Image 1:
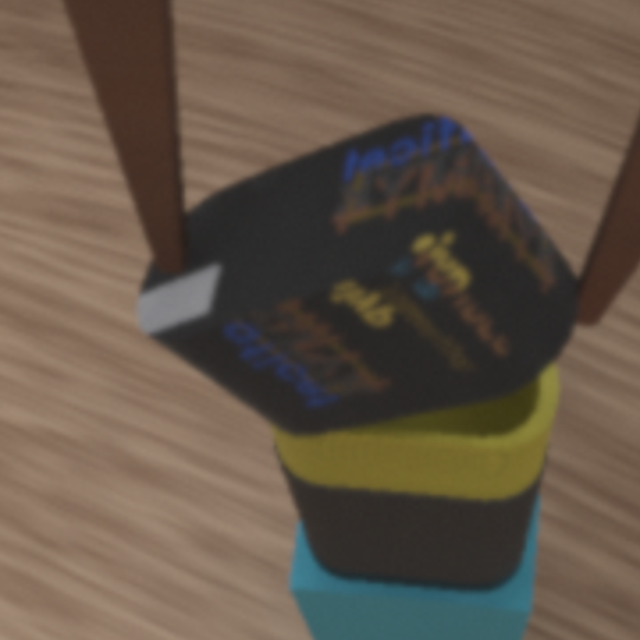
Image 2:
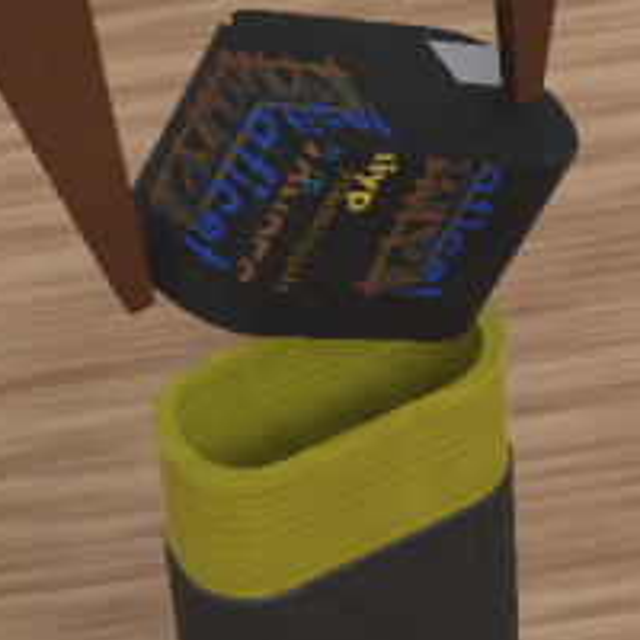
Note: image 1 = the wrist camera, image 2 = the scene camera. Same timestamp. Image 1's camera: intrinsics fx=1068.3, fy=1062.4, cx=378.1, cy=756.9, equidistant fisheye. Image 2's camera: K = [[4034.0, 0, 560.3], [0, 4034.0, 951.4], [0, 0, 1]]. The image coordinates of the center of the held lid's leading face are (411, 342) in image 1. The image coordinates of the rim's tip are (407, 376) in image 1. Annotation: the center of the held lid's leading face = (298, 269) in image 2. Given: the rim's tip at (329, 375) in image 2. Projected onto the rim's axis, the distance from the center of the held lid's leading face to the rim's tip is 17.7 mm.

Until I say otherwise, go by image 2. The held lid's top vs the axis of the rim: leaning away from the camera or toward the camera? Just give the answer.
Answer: away
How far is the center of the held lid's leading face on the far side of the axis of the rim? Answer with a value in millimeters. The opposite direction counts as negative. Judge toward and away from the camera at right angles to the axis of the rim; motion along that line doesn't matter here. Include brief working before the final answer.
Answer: Image 2: lower end at (298, 269), rim at (329, 375)
Image 1: lower end at (411, 342), rim at (407, 376)
Let g be the gap along the axis, d the offset away from image 2's camera, and s the offset to the right in image 2
s ≈ -2.8 mm
In image 2 it looks 13.9 mm out along the axis: 0.69 g + 0.73 d = 13.9
In image 1 it looks 5.2 mm out along the axis: 0.47 g - 0.73 d + 0.5 s = 5.2
Solving: g = 17.7 mm, d = 2.3 mm
Answer: 2.3
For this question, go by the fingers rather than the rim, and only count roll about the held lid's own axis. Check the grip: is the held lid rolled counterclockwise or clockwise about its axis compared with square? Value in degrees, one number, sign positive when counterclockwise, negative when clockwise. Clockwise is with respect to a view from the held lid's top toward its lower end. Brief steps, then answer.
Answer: Across its lower end, its midline runs from (249, 199) to (349, 341)
Square in the fingers, that would run from (246, 199) to (352, 341)
So it's rolled about 2° clockwise
Answer: -2
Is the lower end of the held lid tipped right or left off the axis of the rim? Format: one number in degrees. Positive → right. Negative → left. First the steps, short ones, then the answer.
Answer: Lower end at (298, 269)
20 mm back along its center line: (367, 150)
If it were straight, that would be at (288, 156)
The difference has a component of 79.7 px right
At about 7.9 px/mm, that's 79.7 / 7.9 = 10.1 mm
Its top leans asin(10.1 / 20) = 30° that way, so its lower end points left
Answer: -30
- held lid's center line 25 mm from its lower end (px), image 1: (310, 246)
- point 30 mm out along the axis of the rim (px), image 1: (401, 278)
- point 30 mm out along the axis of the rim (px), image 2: (315, 212)
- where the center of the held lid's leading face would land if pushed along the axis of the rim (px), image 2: (307, 364)
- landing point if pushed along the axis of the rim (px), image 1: (414, 395)
